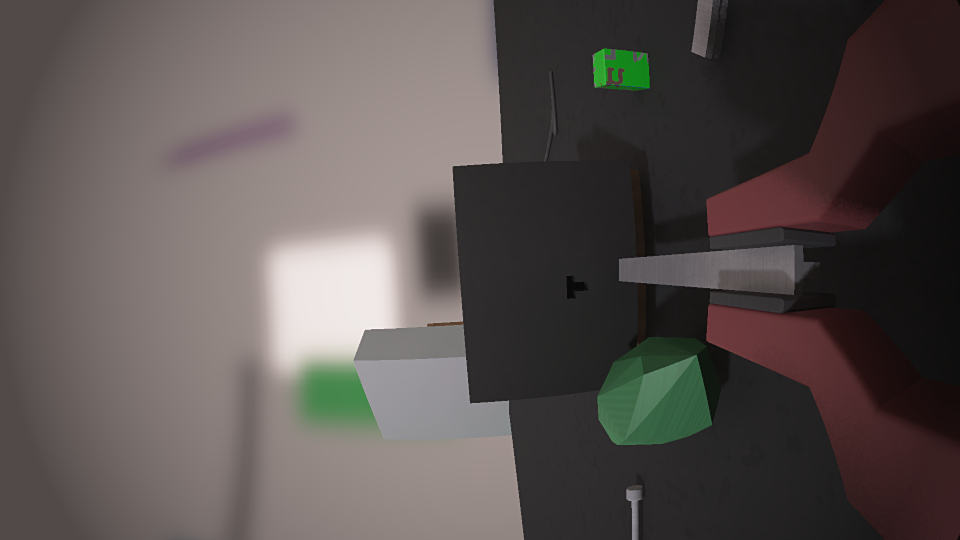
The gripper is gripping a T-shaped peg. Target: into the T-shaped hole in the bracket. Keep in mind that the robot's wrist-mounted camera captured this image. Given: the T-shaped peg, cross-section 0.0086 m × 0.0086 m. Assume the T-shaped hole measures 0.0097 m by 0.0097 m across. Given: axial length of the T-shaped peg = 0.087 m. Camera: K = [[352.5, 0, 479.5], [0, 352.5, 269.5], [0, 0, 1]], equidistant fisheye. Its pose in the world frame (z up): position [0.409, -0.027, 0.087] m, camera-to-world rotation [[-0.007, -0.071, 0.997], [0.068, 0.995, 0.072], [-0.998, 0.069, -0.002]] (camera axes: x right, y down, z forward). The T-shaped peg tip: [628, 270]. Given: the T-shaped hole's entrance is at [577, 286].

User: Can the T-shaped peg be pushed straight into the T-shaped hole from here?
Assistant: No. Tilt the T-shaped peg's tail end 3.9° toward the bottom of the picture, pivoting on its tip. Turn it 3.9° anticlockwise, as seen from its tail end. Shift the T-shaped peg 1.21 cm toward the bottom of the picture and 1.52 cm nearer to the camera. Then slide it straight in.
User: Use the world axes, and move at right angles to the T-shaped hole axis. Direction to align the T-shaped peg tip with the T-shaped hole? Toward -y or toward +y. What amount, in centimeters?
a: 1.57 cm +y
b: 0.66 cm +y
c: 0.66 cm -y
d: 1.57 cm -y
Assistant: b
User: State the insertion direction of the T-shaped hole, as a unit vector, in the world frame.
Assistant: [1.00, 0.00, 0.00]
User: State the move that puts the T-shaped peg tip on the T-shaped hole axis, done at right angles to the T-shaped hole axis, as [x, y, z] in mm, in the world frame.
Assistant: [0.0, 6.6, 18.2]
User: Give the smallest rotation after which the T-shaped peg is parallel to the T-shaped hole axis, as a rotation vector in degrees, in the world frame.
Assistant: [0, 0, -4]
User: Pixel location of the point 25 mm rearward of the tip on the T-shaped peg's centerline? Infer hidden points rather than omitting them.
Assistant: [658, 270]
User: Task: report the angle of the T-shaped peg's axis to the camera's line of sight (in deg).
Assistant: 24.2
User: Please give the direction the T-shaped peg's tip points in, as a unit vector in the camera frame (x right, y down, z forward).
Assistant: [0.00, 0.00, 1.00]
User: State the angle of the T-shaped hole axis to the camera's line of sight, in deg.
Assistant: 17.6
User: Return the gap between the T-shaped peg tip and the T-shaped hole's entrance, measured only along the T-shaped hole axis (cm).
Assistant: 1.23
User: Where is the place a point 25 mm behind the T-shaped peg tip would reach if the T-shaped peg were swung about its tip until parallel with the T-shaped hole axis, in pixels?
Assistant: [658, 275]
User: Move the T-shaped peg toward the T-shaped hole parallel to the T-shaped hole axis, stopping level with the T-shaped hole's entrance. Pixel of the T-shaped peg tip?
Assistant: [617, 267]
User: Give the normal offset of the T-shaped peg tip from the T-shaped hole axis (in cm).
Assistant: 1.94
